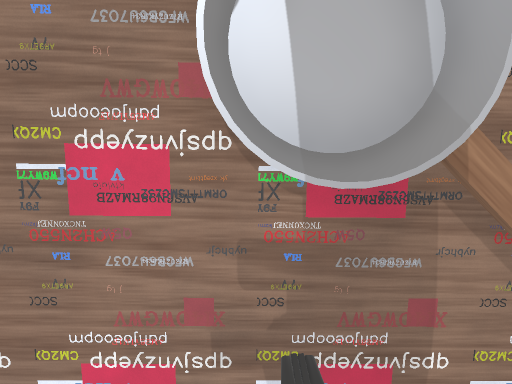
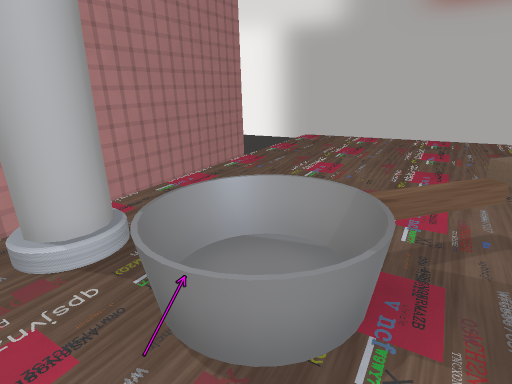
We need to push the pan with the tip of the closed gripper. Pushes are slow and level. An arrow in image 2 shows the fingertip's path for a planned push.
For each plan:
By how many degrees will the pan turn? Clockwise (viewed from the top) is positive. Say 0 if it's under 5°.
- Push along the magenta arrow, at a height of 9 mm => 26
